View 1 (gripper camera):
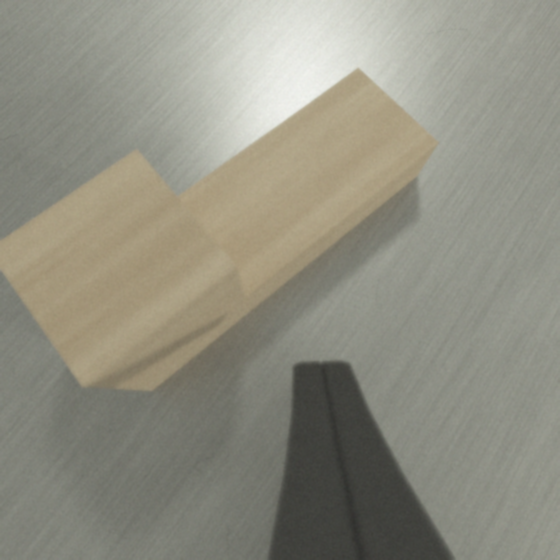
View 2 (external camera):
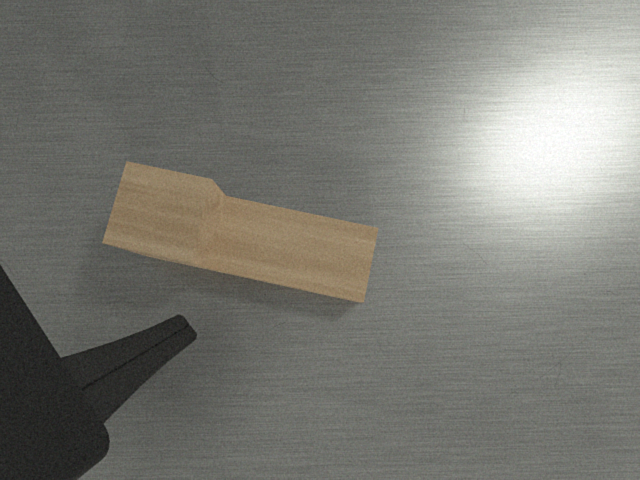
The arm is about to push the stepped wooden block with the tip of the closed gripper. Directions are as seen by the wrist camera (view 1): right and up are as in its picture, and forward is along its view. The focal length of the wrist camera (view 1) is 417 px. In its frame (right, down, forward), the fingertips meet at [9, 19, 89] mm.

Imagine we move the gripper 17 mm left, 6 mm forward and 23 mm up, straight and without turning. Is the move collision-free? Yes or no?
No

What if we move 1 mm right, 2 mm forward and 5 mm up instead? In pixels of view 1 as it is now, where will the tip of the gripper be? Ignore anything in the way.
[326, 346]
